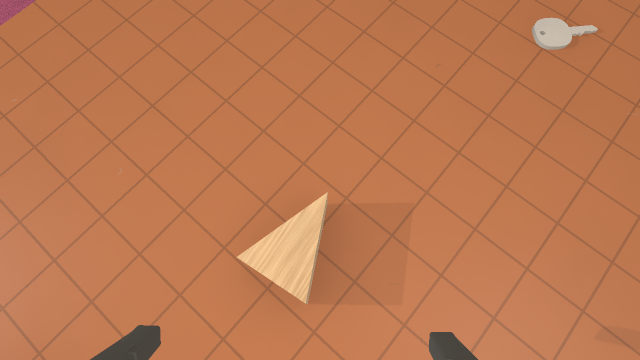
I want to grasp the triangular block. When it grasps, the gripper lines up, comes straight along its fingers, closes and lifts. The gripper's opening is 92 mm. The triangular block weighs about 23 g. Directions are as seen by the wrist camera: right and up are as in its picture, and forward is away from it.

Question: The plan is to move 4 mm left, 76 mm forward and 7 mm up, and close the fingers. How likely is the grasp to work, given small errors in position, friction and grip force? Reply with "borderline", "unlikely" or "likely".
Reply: unlikely

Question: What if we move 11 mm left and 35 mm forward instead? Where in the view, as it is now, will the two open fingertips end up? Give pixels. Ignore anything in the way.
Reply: [170, 301] and [380, 306]

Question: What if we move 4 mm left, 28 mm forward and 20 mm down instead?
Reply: [179, 353] and [398, 358]

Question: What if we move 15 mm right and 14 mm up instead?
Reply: [205, 293] and [473, 299]

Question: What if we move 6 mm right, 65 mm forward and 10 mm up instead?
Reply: [226, 263] and [403, 267]

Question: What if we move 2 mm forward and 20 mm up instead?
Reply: [163, 277] and [427, 282]
